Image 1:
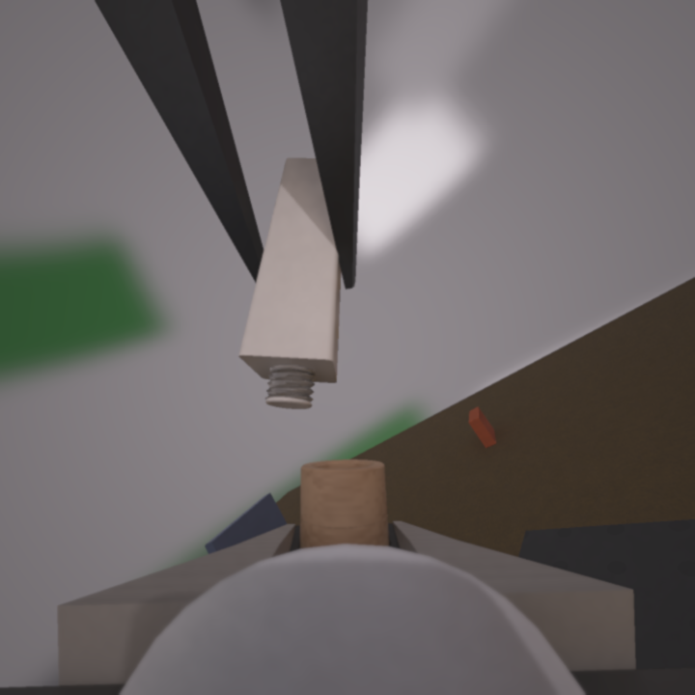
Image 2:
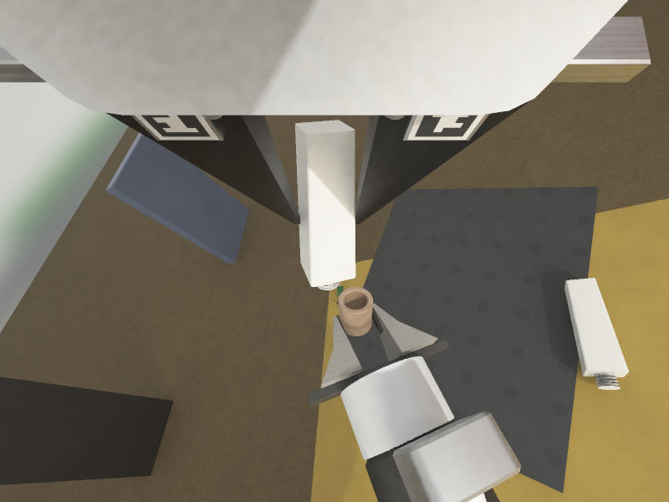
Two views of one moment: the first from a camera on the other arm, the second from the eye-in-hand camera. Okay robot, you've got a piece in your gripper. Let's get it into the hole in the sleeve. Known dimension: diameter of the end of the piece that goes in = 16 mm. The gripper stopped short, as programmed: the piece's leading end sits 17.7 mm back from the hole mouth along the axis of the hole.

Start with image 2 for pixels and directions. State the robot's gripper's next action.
Swing the piece's back end 3° to the left and 7° toward the viewer, pivoting on its tip. Shift the piece 18.5 mm to the right and 0.6 mm toward the viewer. Then slide it straight in.
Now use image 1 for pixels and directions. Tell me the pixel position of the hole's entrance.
[342, 464]
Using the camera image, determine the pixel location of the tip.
[288, 405]
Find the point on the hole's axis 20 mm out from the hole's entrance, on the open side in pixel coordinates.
[340, 395]
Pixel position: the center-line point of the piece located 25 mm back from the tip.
[297, 335]
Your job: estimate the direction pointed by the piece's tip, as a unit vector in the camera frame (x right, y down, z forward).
[-0.07, 0.93, -0.35]
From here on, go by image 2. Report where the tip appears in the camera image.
[327, 283]
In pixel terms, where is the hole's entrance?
[355, 299]
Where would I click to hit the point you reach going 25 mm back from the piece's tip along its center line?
[326, 252]
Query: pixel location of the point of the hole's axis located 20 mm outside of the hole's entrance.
[355, 279]
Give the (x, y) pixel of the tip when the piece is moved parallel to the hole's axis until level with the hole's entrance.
[329, 300]
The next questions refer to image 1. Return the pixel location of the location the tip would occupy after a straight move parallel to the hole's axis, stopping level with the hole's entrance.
[287, 462]
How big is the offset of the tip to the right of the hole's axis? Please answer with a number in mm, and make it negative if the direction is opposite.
-16.6
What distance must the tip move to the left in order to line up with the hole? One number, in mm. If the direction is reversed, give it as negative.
-16.6
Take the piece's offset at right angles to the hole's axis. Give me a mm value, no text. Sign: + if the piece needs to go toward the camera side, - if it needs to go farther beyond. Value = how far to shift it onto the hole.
8.2
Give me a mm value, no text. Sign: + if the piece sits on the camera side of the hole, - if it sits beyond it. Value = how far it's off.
-8.2
